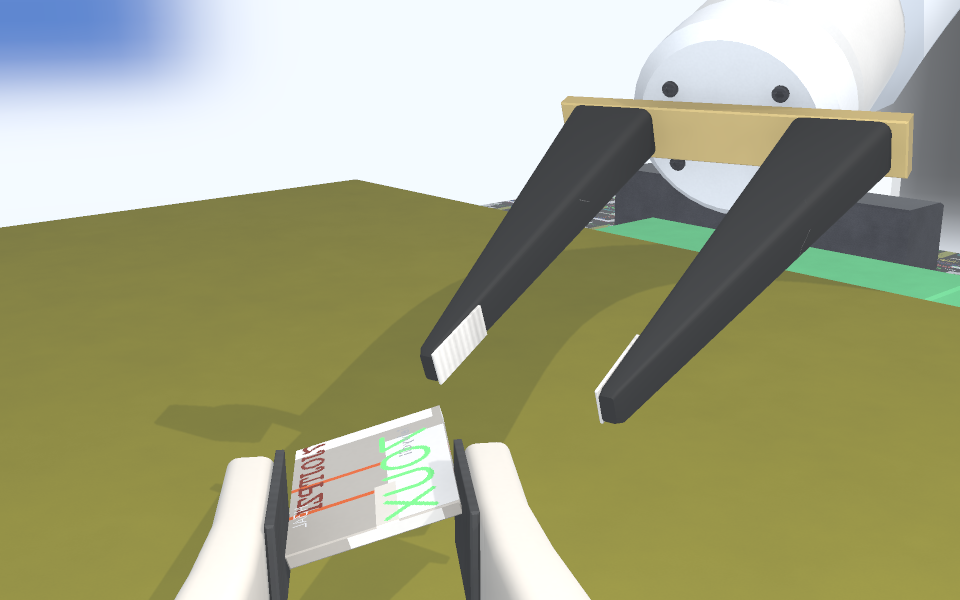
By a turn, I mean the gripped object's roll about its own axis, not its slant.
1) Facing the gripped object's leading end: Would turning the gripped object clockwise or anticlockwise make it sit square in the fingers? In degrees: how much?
Anticlockwise, 16 degrees

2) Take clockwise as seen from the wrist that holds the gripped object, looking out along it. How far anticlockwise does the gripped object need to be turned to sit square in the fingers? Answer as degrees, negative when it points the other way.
-16

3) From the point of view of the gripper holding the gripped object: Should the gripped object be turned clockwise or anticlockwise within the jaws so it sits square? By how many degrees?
Clockwise, 16 degrees
